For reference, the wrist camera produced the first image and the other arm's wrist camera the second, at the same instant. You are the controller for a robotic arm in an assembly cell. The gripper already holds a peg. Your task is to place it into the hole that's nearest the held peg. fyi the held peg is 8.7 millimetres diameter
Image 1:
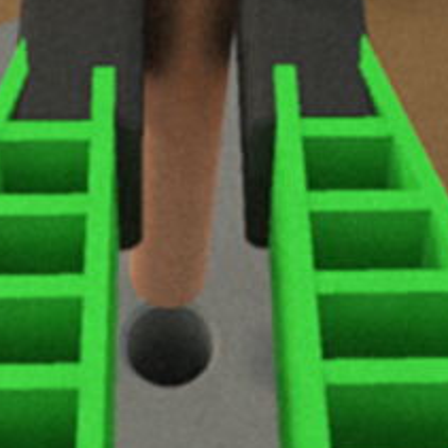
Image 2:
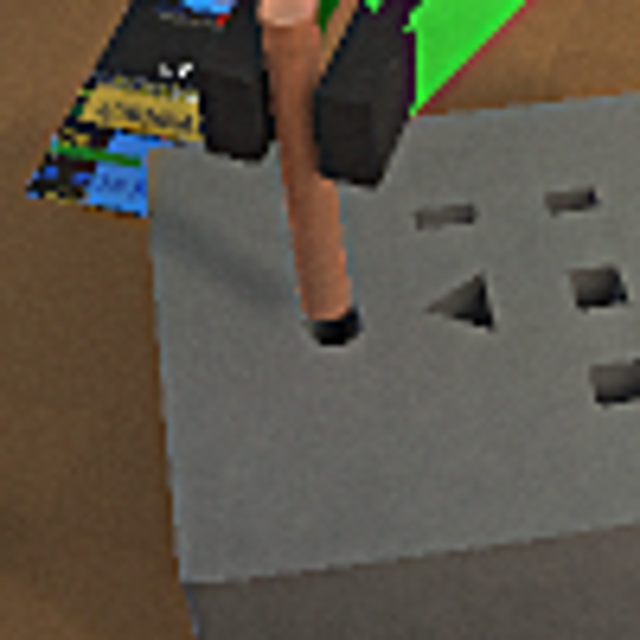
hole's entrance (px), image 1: (169, 341)
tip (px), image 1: (168, 272)
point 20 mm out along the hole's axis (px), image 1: (169, 247)
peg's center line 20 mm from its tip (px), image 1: (176, 170)
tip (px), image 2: (325, 302)
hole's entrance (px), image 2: (332, 320)
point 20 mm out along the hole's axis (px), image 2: (328, 246)
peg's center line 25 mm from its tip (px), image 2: (312, 203)
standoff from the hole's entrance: 0.0091 m
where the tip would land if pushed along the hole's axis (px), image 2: (327, 334)
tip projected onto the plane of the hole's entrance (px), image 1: (168, 314)
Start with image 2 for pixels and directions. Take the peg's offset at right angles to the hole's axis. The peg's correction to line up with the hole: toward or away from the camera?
Away
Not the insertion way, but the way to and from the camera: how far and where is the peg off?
3.2 mm too close to the camera
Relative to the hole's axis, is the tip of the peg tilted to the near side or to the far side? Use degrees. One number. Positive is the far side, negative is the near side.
-1
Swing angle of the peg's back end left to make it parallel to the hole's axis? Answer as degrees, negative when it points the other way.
-3
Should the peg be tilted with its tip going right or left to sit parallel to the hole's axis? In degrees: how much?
3° left
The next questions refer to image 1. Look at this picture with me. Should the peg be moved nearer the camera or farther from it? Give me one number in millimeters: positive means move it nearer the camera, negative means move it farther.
+3.4 mm
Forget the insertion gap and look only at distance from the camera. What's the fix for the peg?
Move it toward the camera.
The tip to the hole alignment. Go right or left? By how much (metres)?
0.0002 m right
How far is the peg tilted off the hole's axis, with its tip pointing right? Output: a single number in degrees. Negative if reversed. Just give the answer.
-3
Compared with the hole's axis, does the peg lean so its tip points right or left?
left
